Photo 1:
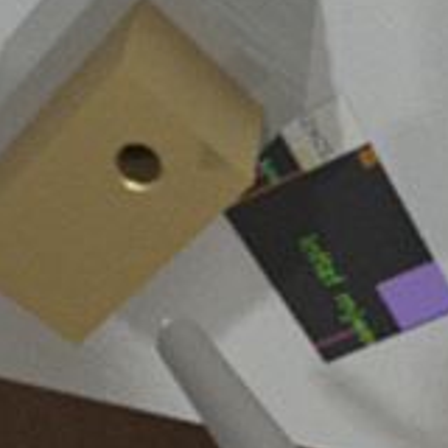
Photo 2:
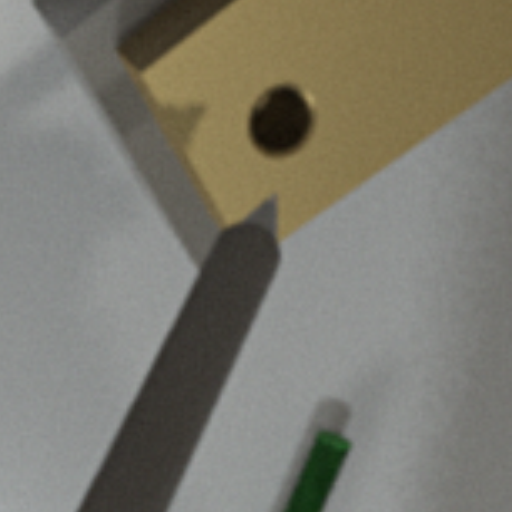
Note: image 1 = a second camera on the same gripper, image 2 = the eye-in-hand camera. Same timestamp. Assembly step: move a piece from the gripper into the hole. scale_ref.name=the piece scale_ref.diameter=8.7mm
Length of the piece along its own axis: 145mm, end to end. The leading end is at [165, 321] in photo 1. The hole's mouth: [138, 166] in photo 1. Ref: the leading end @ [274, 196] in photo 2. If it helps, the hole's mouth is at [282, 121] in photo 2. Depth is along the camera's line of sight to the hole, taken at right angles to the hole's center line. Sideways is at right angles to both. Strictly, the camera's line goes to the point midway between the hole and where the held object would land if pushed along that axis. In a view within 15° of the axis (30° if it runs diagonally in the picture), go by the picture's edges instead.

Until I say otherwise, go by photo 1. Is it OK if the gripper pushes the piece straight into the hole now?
No. Swing the piece's back end 12 degrees to the left and 26 degrees further from the camera, pivoting on its leading end. Move the piece 12 mm to the left and 7 mm further from the camera. Then push it straight in.

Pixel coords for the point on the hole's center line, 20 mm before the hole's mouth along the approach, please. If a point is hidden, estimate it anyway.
[125, 215]

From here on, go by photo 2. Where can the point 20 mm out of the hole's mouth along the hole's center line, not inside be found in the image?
[310, 141]

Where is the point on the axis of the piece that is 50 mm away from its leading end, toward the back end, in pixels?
[171, 410]

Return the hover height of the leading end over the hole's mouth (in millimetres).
60 mm

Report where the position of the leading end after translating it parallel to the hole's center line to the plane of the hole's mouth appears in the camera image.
[198, 124]

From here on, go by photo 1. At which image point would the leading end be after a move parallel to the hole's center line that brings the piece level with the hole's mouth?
[199, 157]

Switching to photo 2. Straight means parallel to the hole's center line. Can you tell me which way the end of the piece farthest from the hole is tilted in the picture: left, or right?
Left

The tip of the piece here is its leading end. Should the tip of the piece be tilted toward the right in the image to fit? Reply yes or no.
no
